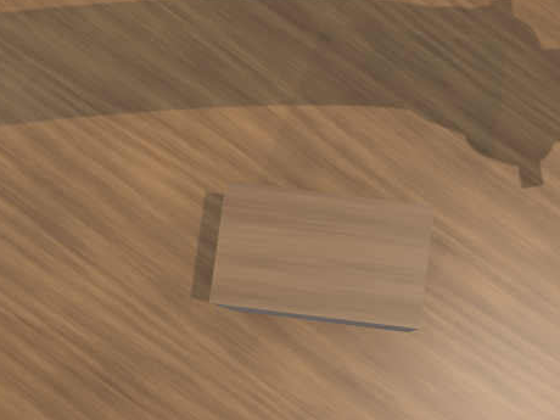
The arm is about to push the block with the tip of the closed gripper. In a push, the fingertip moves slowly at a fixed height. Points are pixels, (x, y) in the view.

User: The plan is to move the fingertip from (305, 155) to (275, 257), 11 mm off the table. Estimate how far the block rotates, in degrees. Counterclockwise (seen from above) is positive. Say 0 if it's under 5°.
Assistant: 46
